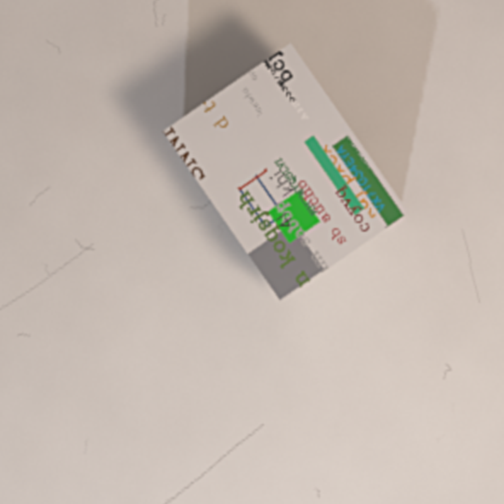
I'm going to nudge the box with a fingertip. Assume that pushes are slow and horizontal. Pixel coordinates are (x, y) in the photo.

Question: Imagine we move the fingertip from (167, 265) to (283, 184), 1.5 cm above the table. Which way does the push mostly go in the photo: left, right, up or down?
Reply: right

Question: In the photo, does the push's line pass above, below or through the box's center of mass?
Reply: Through it

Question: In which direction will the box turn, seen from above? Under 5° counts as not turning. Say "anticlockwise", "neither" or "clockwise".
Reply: neither
